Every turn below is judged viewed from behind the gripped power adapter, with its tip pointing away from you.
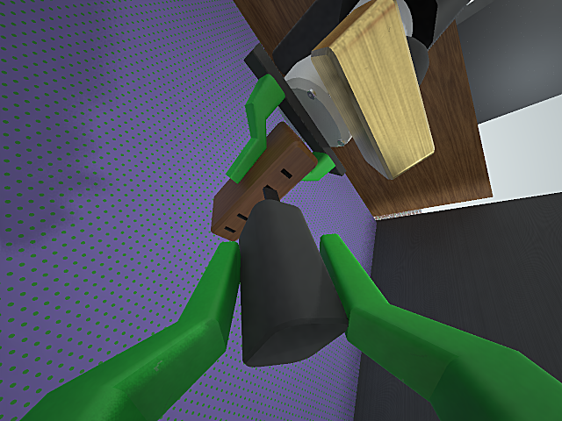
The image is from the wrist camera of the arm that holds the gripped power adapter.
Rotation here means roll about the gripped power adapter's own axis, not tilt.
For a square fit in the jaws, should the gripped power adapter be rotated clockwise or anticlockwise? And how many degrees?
anticlockwise, 28 deg

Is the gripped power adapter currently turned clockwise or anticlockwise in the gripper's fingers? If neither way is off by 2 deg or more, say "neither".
clockwise
